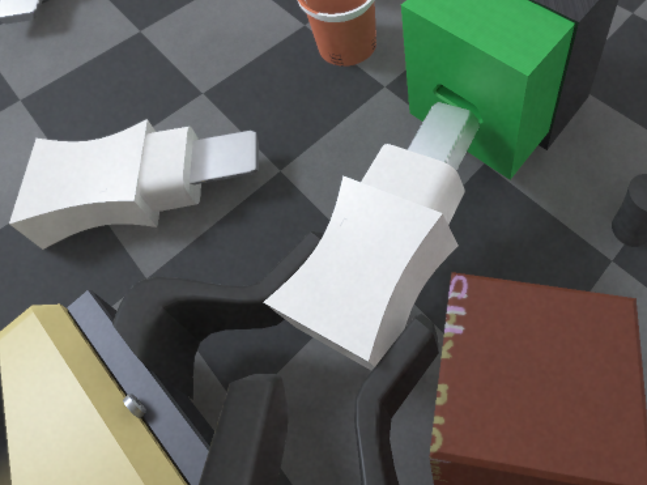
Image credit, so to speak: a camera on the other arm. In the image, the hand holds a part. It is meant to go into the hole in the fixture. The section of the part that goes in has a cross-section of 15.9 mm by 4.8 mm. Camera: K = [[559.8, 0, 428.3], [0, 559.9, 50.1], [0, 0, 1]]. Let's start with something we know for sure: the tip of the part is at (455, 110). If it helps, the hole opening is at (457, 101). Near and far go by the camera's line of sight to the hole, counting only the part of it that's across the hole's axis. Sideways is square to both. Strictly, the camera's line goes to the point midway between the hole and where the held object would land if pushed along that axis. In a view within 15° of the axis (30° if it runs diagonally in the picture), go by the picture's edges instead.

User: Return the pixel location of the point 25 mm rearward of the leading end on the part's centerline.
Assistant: (414, 185)
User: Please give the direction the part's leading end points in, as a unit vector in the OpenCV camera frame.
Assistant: [0.45, -0.72, 0.53]
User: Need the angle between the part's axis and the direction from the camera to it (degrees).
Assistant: 62
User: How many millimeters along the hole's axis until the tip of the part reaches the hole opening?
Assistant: 3.5 mm
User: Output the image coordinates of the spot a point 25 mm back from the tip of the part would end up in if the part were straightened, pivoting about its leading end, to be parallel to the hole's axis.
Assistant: (397, 171)
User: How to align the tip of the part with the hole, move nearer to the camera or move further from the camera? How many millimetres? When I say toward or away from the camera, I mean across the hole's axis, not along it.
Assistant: 1.9 mm further
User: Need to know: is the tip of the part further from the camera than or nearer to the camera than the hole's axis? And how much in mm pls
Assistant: 1.9 mm nearer
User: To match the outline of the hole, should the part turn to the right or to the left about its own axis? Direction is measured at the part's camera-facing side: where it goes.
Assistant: Right
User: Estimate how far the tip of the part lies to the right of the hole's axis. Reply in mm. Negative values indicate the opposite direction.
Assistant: 1.3
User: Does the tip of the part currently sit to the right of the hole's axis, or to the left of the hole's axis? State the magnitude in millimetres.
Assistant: 1.3 mm right
